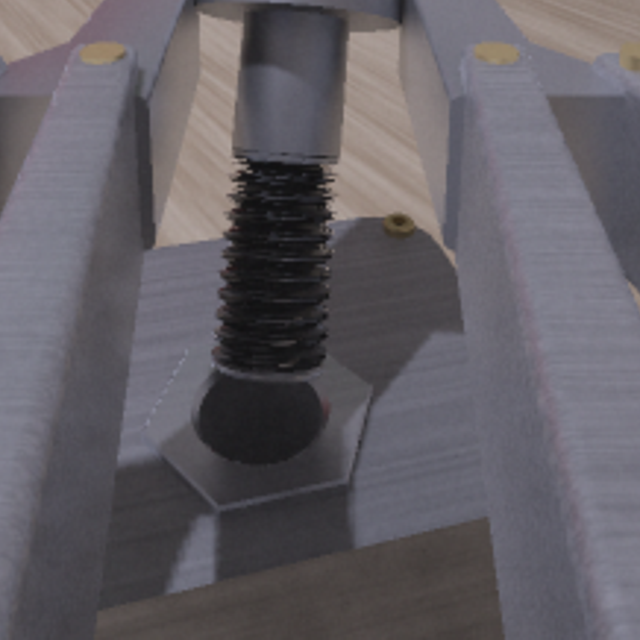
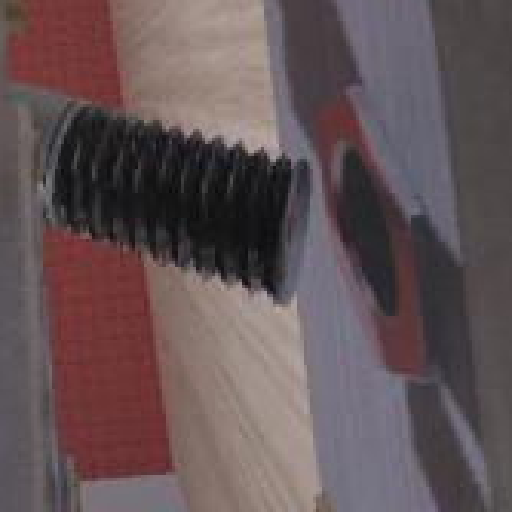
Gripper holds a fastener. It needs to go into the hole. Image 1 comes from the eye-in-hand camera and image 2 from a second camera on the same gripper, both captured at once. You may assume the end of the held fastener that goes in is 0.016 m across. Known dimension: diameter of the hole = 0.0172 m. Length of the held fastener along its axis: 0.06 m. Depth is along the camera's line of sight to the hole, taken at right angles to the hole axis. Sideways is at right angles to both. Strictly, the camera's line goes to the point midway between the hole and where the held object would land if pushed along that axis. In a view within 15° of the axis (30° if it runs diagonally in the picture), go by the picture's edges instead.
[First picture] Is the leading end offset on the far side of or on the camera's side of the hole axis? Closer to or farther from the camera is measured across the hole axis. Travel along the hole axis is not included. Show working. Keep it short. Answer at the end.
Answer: The first picture: leading end at [267, 367], hole at [260, 406]
The second picture: leading end at [299, 232], hole at [361, 229]
Let g be the gap along the axis, d the offset away from the first picture's camera, and s the offset to the right in the first picture
s ≈ 1.0 mm
In the first picture it looks 4.6 mm out along the axis: 0.72 g + 0.69 d = 4.6
In the second picture it looks 6.6 mm out along the axis: 0.96 g + 0.21 d - 0.17 s = 6.6
Solving: g = 7.2 mm, d = -0.9 mm
So: camera's side
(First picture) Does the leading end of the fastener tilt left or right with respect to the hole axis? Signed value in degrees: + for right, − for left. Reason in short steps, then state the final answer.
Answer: Leading end at [267, 367]
30 mm back along its center line: [286, 139]
If it were straight, that would be at [265, 168]
The difference has a component of 23.6 px right
At about 7.48 px/mm, that's 23.6 / 7.48 = 3.2 mm
Its back end leans asin(3.2 / 30) = 6° that way, so its leading end points left
So: -6
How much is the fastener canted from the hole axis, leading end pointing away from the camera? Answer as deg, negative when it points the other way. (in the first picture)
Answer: -28
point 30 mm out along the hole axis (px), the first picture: [257, 215]
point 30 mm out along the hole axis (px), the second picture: [97, 255]
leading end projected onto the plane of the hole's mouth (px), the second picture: [364, 226]
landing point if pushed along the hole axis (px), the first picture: [268, 410]
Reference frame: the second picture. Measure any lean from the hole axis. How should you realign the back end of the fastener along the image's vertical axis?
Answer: Tilt it down
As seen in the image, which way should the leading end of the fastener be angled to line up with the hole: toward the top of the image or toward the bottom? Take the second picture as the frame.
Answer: top
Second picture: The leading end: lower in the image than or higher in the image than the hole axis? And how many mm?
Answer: 0.3 mm higher
